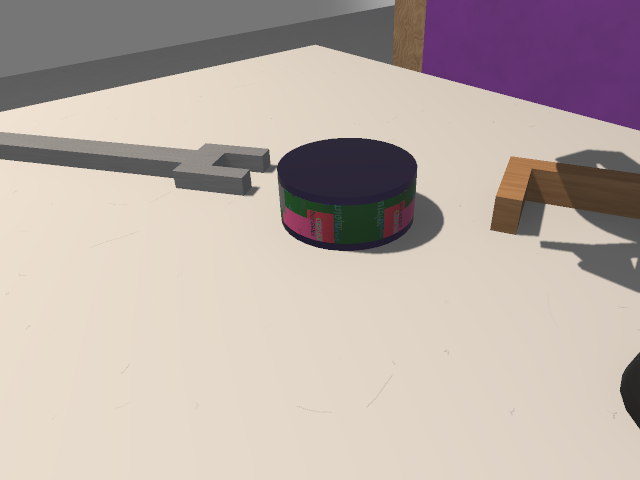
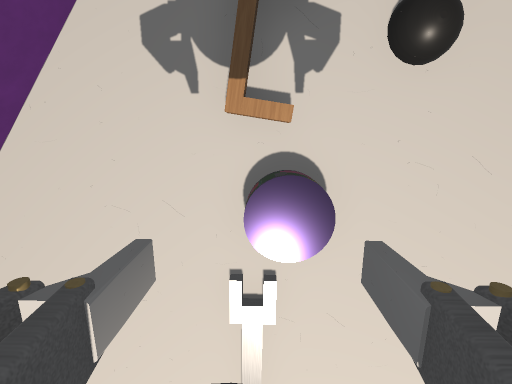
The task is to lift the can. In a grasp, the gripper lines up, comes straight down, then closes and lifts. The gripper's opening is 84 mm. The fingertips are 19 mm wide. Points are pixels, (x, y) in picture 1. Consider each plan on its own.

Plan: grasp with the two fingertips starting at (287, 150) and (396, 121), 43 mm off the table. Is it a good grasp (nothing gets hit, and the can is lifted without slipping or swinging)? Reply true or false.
false

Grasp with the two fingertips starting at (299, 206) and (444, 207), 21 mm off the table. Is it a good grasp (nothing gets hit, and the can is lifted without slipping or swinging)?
No.

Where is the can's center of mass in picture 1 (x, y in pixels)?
(346, 189)
